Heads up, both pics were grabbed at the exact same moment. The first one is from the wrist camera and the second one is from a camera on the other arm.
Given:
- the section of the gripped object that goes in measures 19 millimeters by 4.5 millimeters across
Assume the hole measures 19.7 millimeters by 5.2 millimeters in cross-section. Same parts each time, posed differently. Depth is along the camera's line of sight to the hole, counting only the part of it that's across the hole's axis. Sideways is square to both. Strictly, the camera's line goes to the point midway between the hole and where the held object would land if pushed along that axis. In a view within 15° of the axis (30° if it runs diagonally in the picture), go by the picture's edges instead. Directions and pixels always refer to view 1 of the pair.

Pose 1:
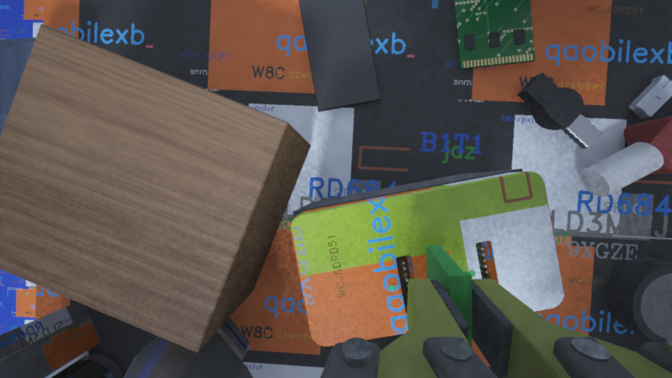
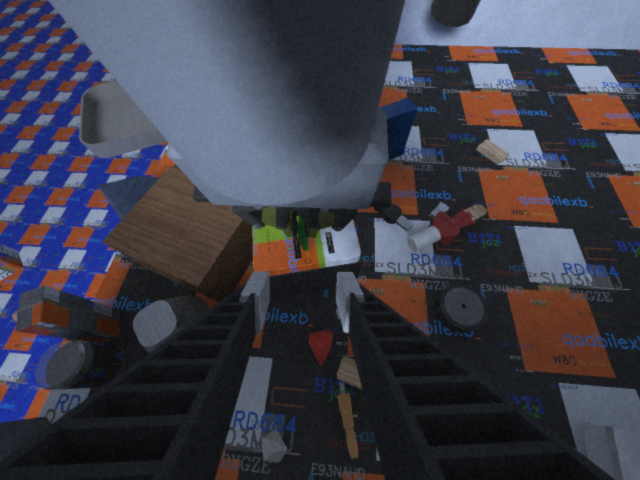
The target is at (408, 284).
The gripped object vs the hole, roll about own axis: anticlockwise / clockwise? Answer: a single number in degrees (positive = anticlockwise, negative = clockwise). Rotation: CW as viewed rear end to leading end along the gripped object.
-8
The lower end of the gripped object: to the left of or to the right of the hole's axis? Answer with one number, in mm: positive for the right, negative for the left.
+7.2
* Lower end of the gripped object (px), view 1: (433, 273)
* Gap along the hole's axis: 4.1 mm

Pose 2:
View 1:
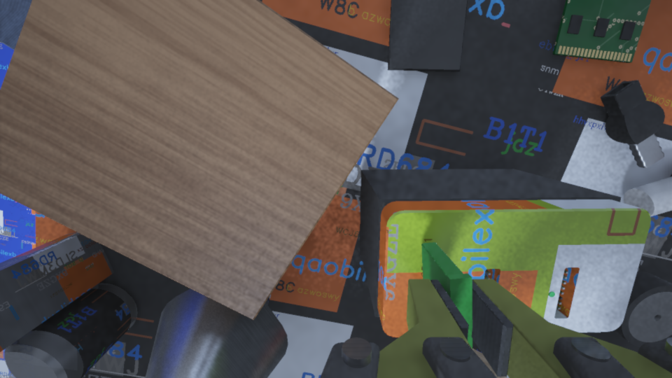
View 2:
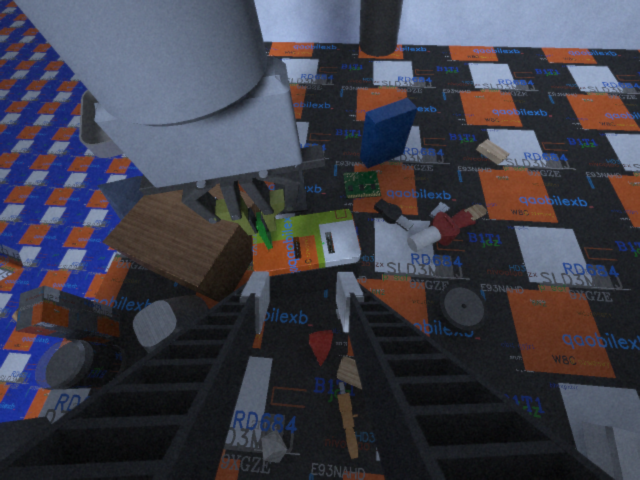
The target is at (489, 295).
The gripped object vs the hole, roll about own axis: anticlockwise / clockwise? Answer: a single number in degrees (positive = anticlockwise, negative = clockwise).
+5
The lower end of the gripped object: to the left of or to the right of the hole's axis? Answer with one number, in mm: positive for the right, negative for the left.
-10.2
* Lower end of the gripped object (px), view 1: (429, 270)
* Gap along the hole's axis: 1.6 mm

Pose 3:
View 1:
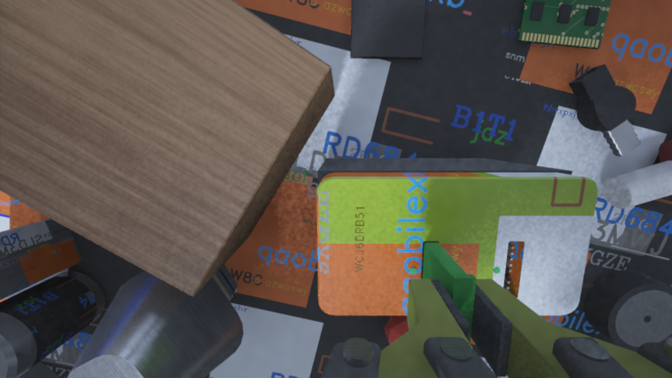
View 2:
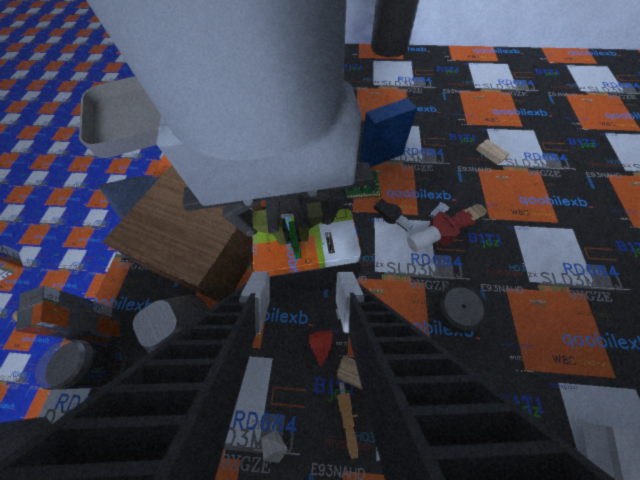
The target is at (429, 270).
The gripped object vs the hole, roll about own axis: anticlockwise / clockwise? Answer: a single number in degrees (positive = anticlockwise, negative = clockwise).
0
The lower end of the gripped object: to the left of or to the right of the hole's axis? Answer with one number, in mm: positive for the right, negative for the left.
0.0
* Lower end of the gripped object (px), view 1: (429, 270)
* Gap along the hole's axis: 0.2 mm

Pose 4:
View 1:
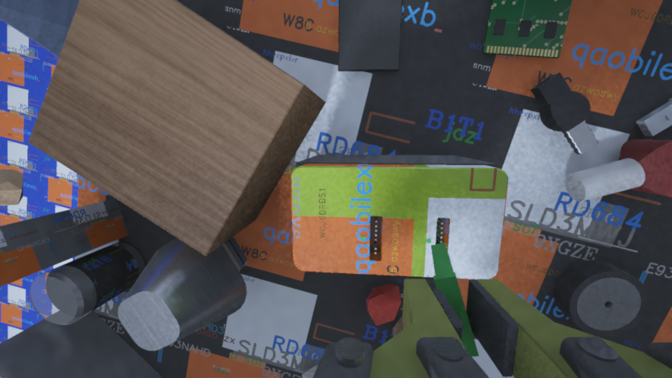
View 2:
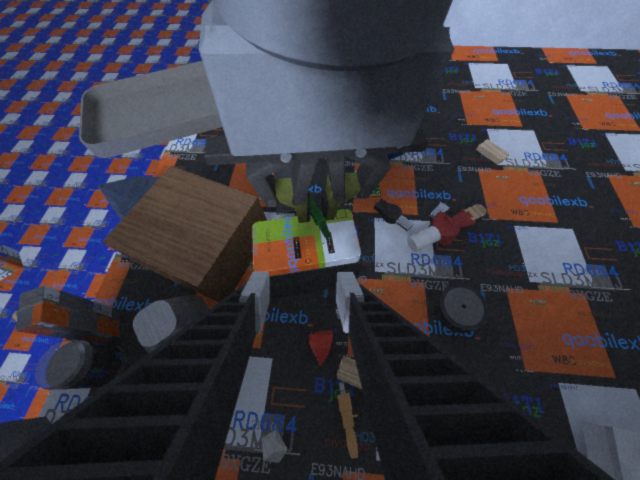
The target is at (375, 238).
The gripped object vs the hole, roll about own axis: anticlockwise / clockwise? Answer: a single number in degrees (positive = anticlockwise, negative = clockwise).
+18
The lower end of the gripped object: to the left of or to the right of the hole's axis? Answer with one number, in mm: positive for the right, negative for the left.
+20.0
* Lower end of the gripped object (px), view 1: (445, 271)
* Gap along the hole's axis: 26.6 mm
